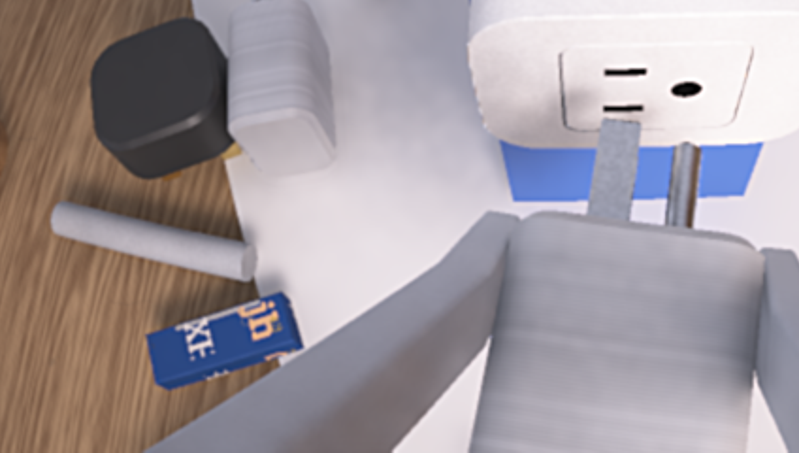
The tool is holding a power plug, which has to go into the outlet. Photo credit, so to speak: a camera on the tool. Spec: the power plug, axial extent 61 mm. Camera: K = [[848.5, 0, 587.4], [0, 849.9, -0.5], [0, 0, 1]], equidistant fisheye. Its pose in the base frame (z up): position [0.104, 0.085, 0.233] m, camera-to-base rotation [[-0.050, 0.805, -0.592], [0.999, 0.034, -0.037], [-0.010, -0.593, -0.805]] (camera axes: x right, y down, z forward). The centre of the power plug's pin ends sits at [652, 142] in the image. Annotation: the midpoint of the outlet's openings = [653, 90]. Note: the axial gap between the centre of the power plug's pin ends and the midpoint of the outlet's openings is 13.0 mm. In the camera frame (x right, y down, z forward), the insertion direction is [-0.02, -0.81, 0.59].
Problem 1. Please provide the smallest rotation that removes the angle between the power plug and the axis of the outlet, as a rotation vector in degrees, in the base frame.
[0, -2, 10]
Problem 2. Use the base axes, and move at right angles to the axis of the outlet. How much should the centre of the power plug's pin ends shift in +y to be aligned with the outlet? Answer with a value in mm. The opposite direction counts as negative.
1.2
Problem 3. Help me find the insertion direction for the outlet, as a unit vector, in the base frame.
[-1.00, -0.07, 0.00]
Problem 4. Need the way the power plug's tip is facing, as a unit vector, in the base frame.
[-0.99, 0.10, 0.04]
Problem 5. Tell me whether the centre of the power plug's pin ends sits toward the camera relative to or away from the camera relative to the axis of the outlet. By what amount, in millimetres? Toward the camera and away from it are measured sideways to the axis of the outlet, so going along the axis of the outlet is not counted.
Toward, 5.7 mm
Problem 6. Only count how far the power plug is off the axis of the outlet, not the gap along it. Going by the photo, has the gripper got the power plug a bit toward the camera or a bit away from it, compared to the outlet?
A bit toward the camera, 5.7 mm.
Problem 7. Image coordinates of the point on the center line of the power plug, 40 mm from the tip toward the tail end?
[618, 385]
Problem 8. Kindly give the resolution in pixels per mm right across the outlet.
5.7
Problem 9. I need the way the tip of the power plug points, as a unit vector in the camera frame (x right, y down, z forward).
[0.15, -0.82, 0.56]
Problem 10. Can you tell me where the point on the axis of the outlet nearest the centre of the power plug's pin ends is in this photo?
[657, 156]
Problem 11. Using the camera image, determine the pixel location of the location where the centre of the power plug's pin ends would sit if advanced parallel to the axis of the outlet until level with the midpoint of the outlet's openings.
[648, 74]
